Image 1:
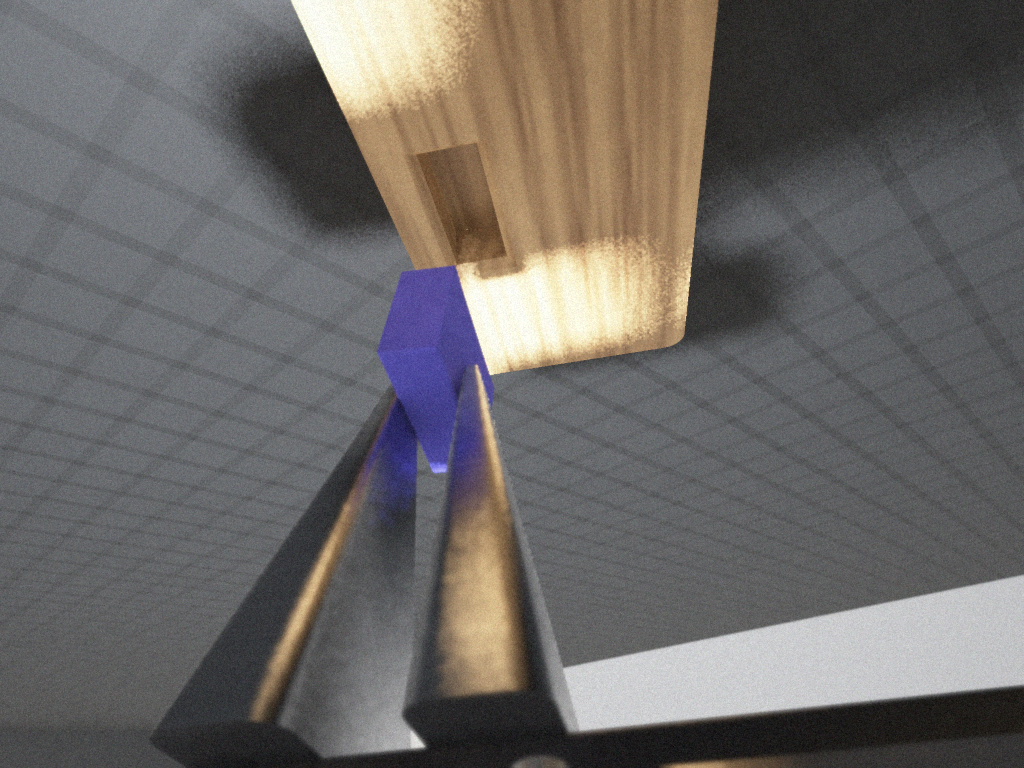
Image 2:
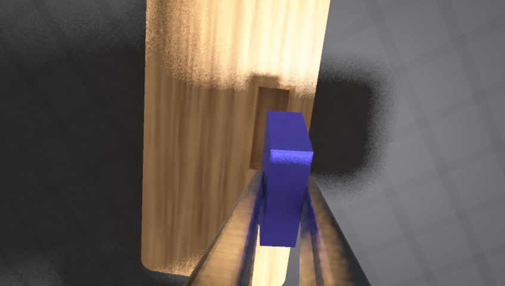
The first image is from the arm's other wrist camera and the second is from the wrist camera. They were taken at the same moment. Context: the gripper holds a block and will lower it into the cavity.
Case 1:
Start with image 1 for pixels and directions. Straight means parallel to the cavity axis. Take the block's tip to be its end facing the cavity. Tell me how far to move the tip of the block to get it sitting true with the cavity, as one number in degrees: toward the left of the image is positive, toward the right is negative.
9°
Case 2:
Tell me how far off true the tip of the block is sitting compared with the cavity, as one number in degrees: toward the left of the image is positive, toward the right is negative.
-9°
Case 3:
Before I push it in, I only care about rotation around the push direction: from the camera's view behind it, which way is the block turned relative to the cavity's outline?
Counterclockwise
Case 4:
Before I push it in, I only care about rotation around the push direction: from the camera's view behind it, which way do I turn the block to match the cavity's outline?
Clockwise
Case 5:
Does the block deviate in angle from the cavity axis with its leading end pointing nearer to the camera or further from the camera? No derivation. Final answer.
further
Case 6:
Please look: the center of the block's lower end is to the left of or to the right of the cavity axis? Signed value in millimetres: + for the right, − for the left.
-4
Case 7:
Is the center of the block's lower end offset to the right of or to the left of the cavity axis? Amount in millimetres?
4 mm left
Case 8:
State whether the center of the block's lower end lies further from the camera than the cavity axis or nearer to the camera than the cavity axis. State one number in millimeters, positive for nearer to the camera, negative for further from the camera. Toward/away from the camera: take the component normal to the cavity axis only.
-1
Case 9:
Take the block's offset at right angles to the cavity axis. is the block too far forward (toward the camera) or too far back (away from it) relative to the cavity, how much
too far back, 1 mm
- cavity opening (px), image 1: [466, 216]
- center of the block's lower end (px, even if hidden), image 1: [452, 333]
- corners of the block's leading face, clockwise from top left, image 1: [405, 271], [453, 266], [491, 385], [450, 388]
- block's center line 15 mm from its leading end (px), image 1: [439, 391]
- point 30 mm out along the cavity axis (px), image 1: [473, 336]
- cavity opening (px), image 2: [268, 132]
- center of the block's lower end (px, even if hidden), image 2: [278, 157]
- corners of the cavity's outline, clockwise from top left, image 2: [257, 86], [289, 90], [278, 174], [248, 170]
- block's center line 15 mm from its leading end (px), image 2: [282, 189]
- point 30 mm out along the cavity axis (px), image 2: [264, 156]
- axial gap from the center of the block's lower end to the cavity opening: 29 mm
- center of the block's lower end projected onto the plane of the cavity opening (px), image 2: [279, 133]
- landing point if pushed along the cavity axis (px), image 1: [447, 220]
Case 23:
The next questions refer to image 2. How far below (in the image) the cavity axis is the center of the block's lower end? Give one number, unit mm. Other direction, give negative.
0
